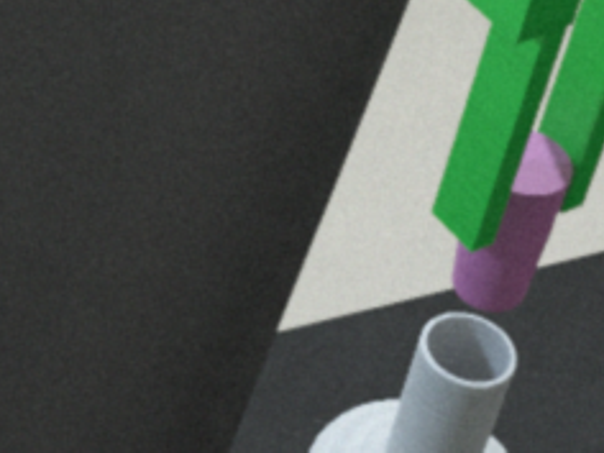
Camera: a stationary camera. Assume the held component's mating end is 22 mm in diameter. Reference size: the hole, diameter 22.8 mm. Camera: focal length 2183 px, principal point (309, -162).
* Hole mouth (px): (469, 348)
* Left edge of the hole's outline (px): (427, 333)
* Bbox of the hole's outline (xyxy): [426, 316, 511, 382]
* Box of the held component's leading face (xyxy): [451, 257, 524, 311]
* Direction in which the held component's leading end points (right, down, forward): [-0.16, 0.82, 0.55]
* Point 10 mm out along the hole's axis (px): (478, 321)
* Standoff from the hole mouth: 32 mm
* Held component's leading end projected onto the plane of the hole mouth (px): (458, 371)
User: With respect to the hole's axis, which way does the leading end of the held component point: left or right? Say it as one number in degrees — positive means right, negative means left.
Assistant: 2
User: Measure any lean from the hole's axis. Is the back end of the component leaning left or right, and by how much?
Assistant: Left, 2°
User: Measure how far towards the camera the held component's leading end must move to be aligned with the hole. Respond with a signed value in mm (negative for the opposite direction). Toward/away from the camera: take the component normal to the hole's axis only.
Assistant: -9
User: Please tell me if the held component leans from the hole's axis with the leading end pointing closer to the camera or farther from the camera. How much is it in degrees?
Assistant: Farther, 1 deg
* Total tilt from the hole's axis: 3 deg
